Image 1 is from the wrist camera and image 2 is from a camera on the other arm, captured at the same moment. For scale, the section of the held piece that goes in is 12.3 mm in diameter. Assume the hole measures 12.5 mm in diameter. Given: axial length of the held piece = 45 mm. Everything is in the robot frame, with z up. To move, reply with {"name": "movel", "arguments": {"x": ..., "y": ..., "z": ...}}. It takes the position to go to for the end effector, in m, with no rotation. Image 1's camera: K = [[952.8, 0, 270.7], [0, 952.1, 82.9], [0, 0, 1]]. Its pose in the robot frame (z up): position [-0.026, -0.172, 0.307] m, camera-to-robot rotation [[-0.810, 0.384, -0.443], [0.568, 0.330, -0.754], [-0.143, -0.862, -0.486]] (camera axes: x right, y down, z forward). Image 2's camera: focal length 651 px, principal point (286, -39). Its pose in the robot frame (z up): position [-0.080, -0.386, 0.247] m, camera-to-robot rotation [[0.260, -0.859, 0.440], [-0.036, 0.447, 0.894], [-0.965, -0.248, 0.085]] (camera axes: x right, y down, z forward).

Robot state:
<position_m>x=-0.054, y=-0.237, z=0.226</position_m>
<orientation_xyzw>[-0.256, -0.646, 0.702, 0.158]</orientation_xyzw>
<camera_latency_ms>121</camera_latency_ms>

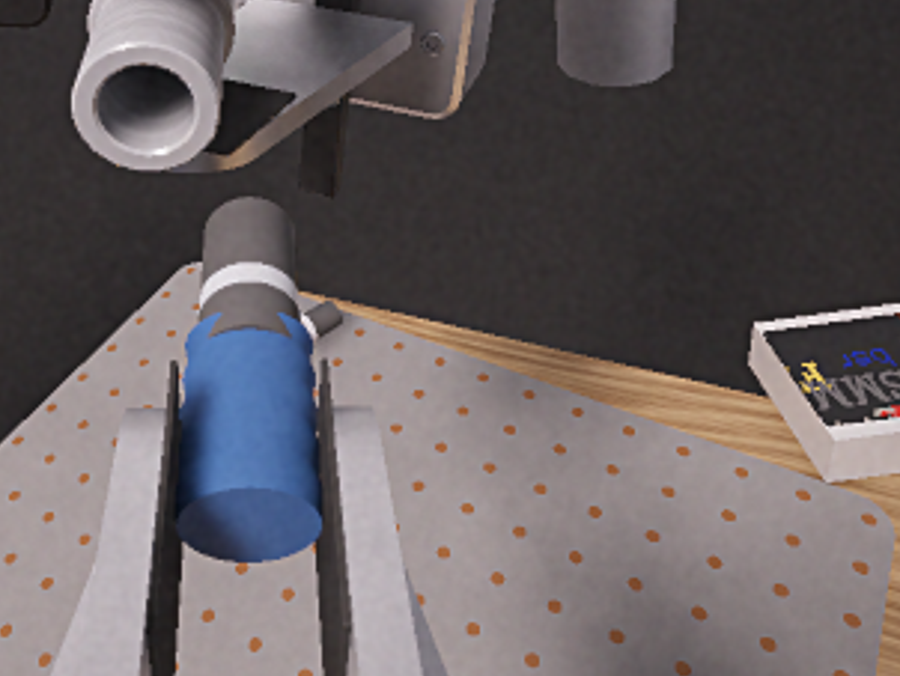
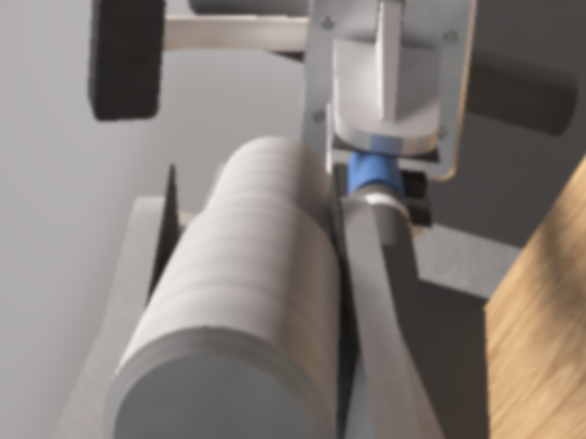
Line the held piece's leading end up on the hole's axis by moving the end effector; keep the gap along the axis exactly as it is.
{"name": "movel", "arguments": {"x": -0.046, "y": -0.243, "z": 0.247}}
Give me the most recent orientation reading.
[-0.256, -0.646, 0.702, 0.158]
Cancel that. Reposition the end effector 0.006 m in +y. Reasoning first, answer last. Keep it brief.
Now at x=-0.054, y=-0.237, z=0.226
Move by x=0.000, y=0.006, z=0.000
x: -0.054 + 0.000 = -0.054
y: -0.237 + 0.006 = -0.231
z: 0.226 + 0.000 = 0.226
Final answer: {"name": "movel", "arguments": {"x": -0.054, "y": -0.231, "z": 0.226}}
